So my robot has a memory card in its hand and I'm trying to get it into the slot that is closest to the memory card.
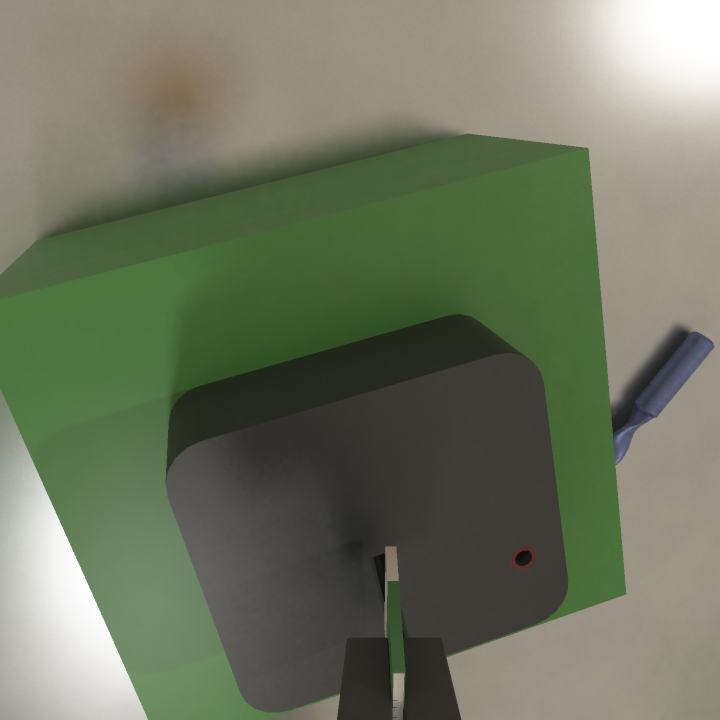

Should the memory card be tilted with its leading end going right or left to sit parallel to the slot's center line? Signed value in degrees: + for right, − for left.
-13

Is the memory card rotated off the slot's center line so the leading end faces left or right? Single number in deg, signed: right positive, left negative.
13

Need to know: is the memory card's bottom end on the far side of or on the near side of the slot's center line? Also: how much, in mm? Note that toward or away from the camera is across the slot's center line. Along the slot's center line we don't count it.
Near side, 6.4 mm

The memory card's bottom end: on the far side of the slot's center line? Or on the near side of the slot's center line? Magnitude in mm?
Near side, 6.4 mm

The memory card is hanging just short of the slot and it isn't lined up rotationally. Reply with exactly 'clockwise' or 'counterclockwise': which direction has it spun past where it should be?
clockwise

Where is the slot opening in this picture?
[390, 602]

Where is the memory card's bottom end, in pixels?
[389, 593]

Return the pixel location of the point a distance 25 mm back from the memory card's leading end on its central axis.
[395, 692]

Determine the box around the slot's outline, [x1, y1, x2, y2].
[373, 555, 407, 647]

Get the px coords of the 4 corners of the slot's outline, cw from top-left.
[373, 559], [385, 555], [407, 643], [395, 647]

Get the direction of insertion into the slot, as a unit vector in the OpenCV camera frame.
[-0.22, -0.33, 0.92]

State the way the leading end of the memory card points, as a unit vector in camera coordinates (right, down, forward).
[0.00, -0.39, 0.92]

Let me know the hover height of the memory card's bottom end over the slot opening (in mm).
4.8 mm

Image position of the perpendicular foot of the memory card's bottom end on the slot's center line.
[396, 617]

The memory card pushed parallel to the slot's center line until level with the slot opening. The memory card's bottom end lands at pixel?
[384, 579]
